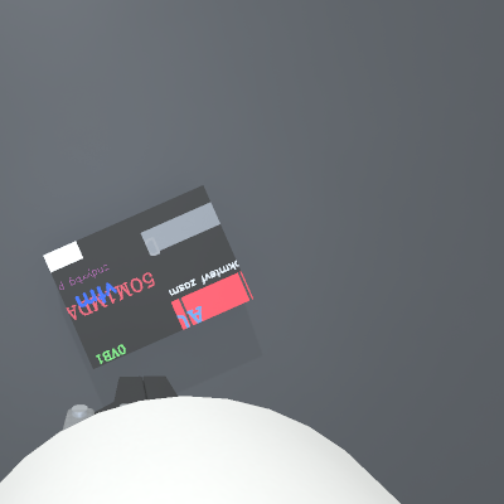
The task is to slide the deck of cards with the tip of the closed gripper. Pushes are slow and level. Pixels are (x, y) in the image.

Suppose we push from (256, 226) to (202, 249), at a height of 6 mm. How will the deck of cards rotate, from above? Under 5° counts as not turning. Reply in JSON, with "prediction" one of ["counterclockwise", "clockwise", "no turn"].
{"prediction": "no turn"}
